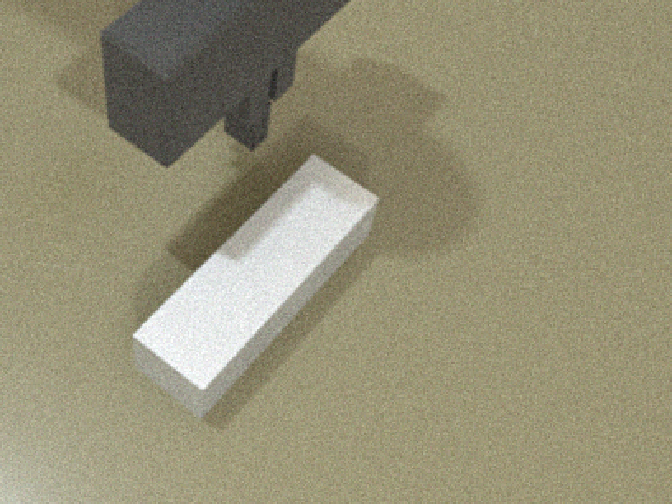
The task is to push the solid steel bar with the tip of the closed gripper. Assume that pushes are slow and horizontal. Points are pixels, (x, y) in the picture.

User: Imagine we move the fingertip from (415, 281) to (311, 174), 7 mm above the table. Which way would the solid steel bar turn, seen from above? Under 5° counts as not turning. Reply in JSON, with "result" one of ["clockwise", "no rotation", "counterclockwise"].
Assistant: {"result": "counterclockwise"}
